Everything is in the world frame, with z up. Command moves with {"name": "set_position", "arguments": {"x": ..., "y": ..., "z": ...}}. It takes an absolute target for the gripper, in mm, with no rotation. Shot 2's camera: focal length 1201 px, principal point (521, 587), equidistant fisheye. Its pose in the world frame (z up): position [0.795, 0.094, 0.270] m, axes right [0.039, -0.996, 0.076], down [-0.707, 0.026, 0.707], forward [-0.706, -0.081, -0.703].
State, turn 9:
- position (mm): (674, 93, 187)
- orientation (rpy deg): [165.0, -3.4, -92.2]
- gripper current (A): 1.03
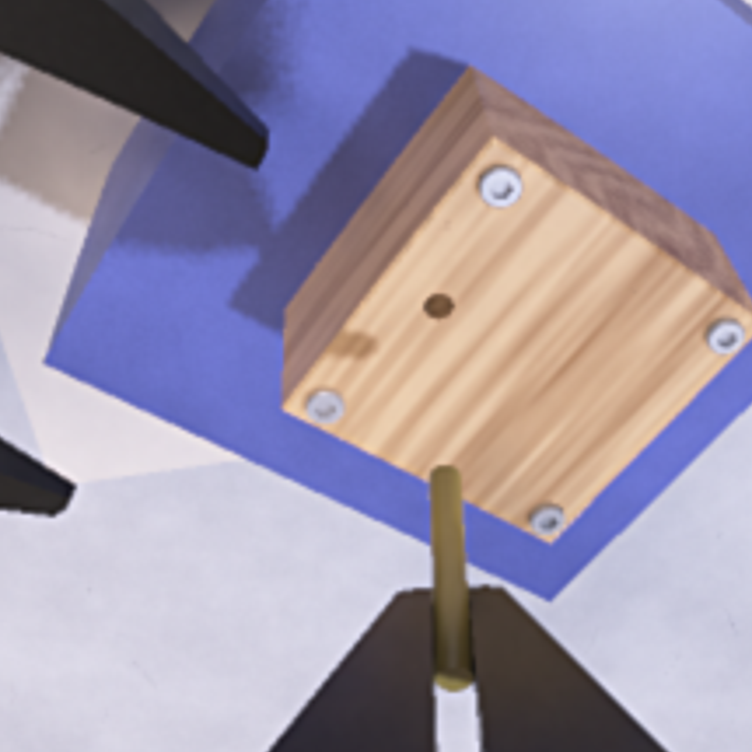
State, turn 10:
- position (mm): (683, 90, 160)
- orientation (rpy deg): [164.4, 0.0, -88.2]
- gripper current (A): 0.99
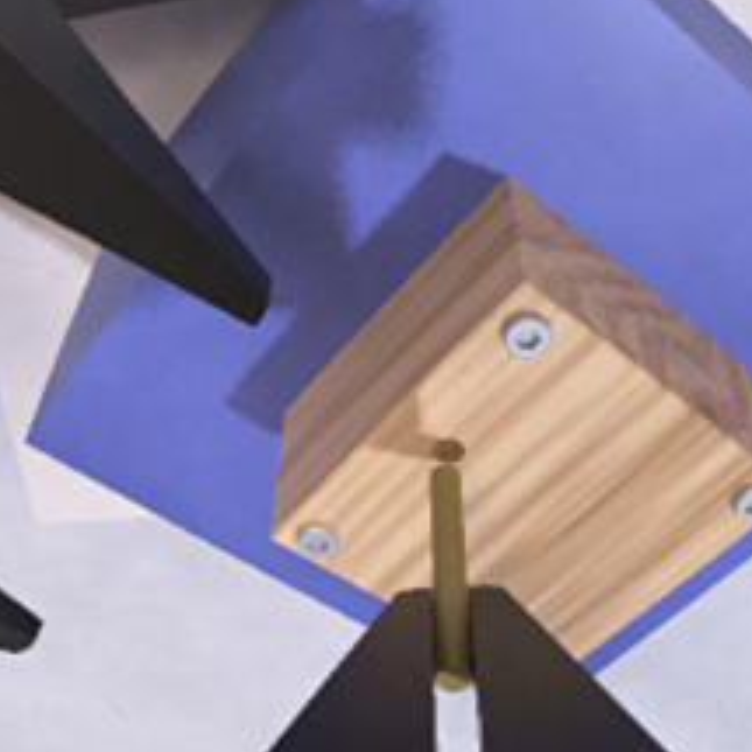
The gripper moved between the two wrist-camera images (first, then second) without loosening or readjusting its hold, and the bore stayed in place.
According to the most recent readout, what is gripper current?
0.99 A

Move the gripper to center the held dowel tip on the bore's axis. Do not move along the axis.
{"name": "set_position", "arguments": {"x": 683, "y": 89, "z": 160}}

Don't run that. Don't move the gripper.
{"name": "set_position", "arguments": {"x": 683, "y": 90, "z": 160}}

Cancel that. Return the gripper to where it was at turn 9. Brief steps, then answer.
Now at (683, 90, 160)
Move by (-9, 3, 27)
x: 683 - 9 = 674
y: 90 + 3 = 93
z: 160 + 27 = 187
So: {"name": "set_position", "arguments": {"x": 674, "y": 93, "z": 187}}
